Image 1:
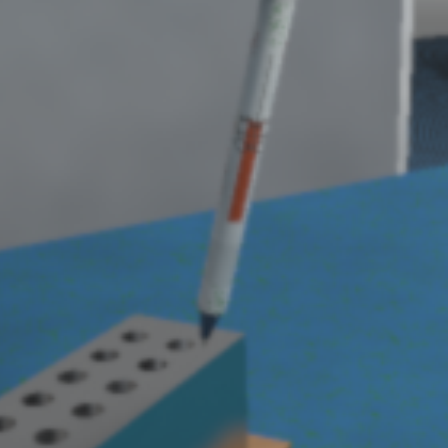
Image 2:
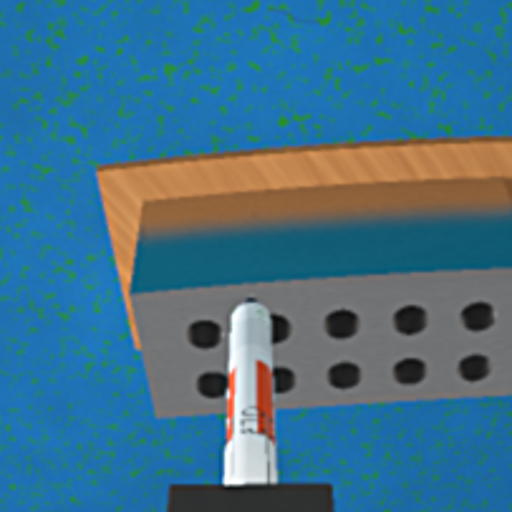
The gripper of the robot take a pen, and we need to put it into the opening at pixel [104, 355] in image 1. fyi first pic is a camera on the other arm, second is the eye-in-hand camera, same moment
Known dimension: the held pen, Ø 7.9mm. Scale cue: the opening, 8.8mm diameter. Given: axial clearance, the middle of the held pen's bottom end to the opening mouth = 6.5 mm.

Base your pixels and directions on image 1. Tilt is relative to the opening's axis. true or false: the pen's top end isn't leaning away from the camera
true
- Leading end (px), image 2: [251, 297]
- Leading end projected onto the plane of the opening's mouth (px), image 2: [251, 279]

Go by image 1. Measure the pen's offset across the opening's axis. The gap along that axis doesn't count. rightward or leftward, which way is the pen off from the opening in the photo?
rightward
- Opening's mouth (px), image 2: [278, 380]
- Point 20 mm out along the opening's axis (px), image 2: [280, 438]

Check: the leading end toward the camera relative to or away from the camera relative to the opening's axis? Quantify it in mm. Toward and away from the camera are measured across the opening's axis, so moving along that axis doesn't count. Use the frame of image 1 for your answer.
Toward, 13.5 mm
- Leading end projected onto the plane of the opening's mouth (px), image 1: [203, 368]
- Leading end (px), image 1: [202, 347]

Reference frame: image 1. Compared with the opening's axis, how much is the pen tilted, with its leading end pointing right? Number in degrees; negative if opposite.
-12

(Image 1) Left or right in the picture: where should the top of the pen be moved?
Left
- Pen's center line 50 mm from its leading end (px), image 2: [251, 402]
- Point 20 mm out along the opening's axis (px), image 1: [98, 289]
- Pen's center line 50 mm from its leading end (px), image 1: [238, 181]

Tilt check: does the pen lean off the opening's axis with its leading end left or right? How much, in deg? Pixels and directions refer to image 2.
0 degrees

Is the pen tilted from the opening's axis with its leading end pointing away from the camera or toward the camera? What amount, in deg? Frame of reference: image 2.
Away, 16 degrees

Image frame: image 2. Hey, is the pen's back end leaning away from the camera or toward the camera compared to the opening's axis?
Toward
